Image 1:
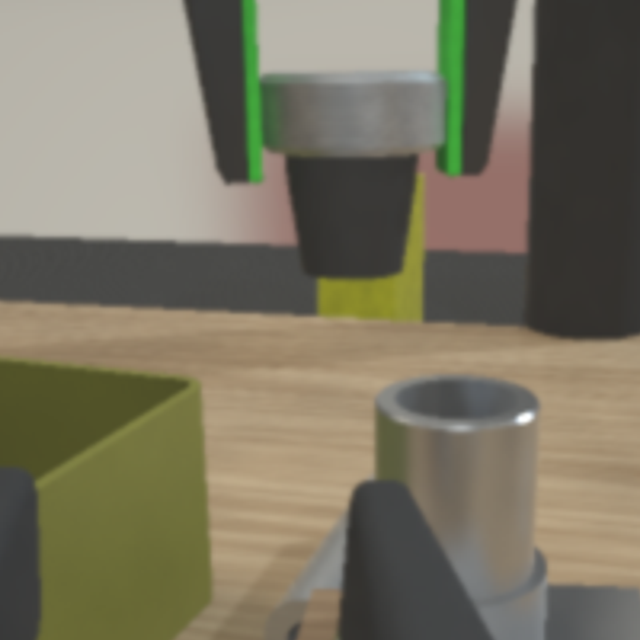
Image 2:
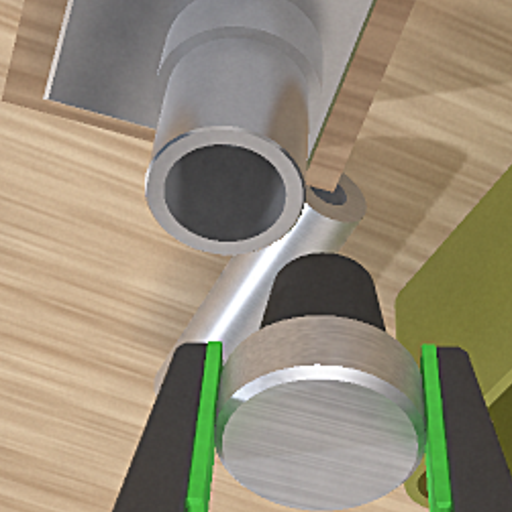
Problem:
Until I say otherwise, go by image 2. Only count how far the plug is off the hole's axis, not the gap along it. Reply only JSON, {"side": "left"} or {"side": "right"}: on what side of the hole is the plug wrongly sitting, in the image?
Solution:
{"side": "right"}
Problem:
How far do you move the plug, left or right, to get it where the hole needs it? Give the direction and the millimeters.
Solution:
14.5 mm left
